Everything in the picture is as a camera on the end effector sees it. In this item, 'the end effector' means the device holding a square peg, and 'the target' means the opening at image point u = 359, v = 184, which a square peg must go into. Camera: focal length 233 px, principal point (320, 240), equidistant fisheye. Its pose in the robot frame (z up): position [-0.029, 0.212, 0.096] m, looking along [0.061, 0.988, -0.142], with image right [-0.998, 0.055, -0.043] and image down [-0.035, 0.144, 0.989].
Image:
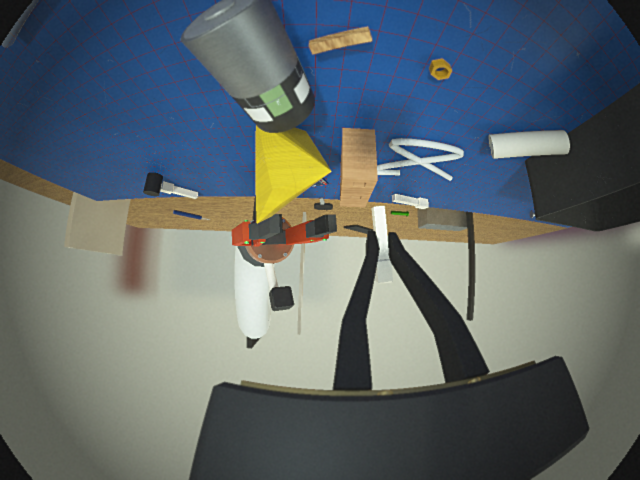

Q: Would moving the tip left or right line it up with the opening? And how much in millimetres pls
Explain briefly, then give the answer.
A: Tip at (377, 206), opening at (359, 184)
Gap along the axis ≈ 10.9 mm
Pushed straight in, it lands at (377, 192)
Its miss has a component of 17.9 px right
Scale that way ≈ 1.46 px/mm
Offset = 17.9 / 1.46 = 12.3 mm
So: Left, 12.3 mm
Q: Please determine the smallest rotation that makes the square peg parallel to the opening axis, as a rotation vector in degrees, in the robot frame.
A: [9, 7, 0]
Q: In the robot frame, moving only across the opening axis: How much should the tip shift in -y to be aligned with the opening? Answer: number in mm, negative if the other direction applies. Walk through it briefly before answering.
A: Move right ≈ -12.3 mm, along [-0.99, -0.15, 0.00]
Move away from the camera ≈ -14.4 mm, along [-0.15, 0.99, 0.00]
y: -12.3 × -0.15 + -14.4 × 0.99 = -12.4 mm
So: +12.4
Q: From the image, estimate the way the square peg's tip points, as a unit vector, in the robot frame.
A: [0.12, -0.15, -0.98]
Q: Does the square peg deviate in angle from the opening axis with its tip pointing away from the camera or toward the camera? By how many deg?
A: Toward, 10°
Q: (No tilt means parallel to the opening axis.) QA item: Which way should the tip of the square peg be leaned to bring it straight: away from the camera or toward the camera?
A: The tip should be leaned 10° away from the camera.
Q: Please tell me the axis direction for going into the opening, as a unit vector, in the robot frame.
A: [0.00, 0.00, -1.00]
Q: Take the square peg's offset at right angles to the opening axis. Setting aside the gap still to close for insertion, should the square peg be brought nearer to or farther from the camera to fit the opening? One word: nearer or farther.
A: nearer
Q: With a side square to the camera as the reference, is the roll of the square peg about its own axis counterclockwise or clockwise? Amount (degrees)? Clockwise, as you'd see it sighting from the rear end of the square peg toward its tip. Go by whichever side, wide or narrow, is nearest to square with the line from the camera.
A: Can't tell exactly from this view: somewhere between 48° clockwise and 4° clockwise. I'd look again from closer, or from another side.
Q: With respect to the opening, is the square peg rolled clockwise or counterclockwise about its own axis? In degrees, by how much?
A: Can't tell exactly from this view: somewhere between 17° clockwise and 26° counterclockwise. I'd look again from closer, or from another side.
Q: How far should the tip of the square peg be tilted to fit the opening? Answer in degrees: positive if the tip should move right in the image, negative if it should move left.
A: +6°
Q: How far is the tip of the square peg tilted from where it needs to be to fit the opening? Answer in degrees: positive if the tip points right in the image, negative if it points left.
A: -6°
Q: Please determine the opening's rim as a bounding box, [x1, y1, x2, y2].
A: [353, 182, 366, 187]
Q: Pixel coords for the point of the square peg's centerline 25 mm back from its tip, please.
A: (381, 242)
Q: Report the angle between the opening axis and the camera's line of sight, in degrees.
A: 68°
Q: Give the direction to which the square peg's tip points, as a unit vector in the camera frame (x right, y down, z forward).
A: [-0.09, -1.00, 0.00]
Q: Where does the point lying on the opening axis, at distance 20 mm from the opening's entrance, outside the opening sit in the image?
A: (359, 214)
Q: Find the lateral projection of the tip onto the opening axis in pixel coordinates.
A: (359, 200)
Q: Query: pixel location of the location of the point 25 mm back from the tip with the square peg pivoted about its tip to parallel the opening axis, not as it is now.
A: (377, 242)
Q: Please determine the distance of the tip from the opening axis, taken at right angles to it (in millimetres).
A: 18.9 mm
